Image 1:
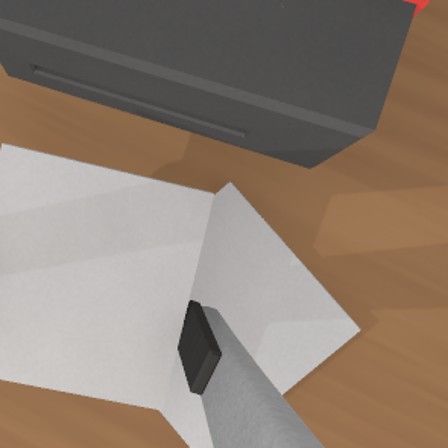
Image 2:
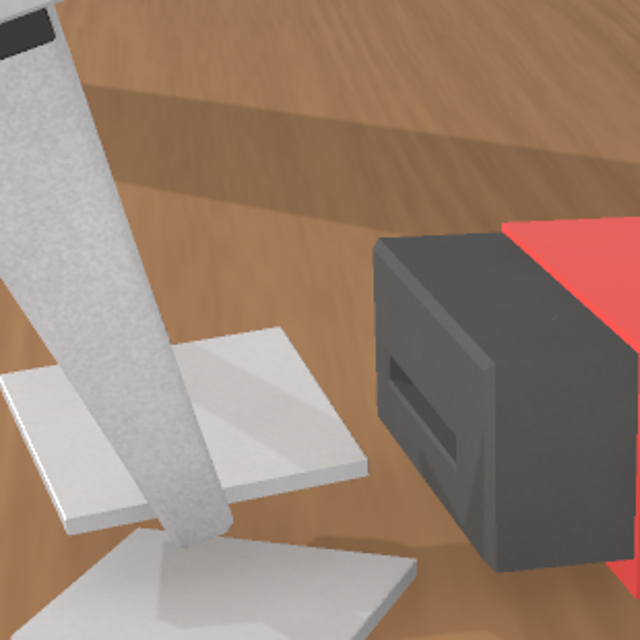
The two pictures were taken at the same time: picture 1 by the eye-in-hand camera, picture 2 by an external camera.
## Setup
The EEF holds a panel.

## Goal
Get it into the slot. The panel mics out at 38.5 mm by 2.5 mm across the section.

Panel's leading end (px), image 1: (109, 168)
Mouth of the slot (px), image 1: (137, 100)
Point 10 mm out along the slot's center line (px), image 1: (119, 153)
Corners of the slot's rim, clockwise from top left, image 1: (31, 64), (247, 130), (243, 136), (35, 72)
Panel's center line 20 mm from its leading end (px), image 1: (84, 278)
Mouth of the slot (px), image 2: (419, 407)
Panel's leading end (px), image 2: (323, 398)
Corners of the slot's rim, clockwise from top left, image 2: (386, 352), (454, 438), (455, 467), (387, 379)
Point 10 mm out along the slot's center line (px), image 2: (350, 412)
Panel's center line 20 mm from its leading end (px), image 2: (183, 424)
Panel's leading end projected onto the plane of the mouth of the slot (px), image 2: (417, 391)
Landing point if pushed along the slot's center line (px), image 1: (133, 96)

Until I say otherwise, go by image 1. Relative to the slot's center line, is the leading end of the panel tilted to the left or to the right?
Left

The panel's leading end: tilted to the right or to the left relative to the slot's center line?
Left

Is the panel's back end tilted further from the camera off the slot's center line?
Yes

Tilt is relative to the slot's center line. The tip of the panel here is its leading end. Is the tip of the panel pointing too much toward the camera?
Yes

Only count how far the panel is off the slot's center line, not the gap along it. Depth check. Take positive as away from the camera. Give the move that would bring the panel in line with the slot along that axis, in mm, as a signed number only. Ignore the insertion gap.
+2

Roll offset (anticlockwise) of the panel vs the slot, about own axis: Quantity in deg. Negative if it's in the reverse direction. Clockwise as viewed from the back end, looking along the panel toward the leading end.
-12

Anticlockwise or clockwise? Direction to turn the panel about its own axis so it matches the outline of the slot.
Anticlockwise

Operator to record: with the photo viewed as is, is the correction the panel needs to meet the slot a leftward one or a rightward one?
Rightward

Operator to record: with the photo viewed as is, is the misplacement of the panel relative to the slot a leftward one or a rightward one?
Leftward

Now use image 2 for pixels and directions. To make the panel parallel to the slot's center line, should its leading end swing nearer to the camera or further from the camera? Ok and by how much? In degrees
Nearer, 3°

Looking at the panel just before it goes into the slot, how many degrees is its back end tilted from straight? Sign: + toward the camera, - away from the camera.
+3°
